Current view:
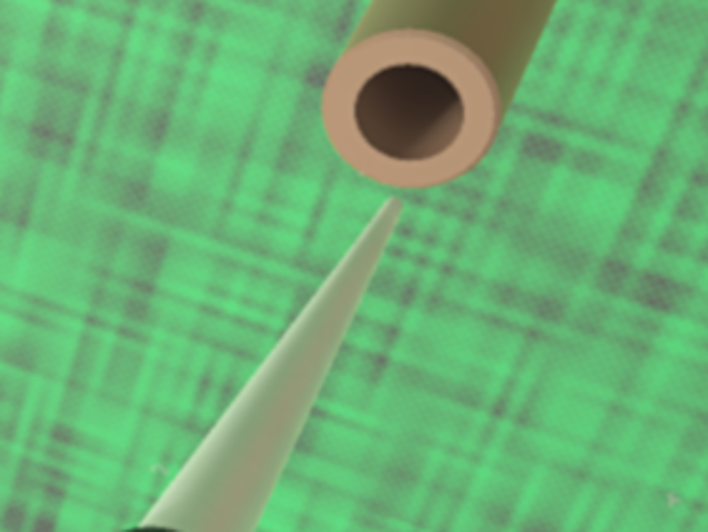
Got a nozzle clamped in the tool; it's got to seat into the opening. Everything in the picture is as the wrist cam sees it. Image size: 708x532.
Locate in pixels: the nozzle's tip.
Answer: (394, 205)

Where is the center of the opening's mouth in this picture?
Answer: (408, 112)

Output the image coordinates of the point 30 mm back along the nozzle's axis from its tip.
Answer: (270, 412)

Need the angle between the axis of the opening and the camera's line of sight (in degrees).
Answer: 28 degrees

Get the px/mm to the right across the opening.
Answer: 14.2

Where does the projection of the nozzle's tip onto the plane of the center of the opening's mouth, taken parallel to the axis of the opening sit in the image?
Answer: (443, 105)

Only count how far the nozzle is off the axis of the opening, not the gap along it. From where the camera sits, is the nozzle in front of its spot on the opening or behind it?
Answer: in front

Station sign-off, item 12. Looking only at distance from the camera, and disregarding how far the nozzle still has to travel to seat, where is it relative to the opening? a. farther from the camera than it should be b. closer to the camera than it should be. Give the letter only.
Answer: b

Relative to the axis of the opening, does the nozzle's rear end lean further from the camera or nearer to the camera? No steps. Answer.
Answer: Nearer

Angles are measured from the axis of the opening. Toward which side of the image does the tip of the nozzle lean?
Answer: Right

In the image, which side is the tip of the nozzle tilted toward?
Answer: Right
